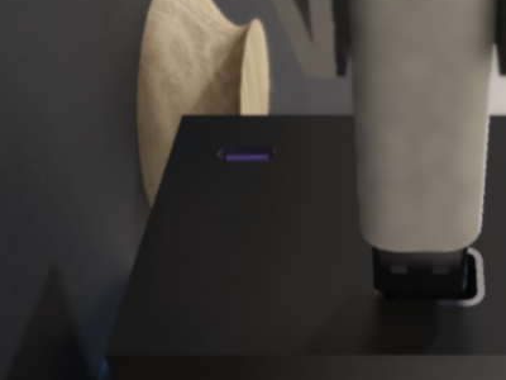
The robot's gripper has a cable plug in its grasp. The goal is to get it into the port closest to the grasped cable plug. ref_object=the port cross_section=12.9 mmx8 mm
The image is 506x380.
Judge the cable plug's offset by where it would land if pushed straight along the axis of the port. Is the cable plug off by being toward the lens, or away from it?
Toward the lens, 0.9 mm.

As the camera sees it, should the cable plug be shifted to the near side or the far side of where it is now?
the far side

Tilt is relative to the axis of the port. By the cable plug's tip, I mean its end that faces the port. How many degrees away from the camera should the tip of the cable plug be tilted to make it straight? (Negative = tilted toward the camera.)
-2°

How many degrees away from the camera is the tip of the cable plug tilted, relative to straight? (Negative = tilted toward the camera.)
2°

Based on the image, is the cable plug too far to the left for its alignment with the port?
Yes

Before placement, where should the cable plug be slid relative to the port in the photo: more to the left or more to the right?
It should be slid more to the right.
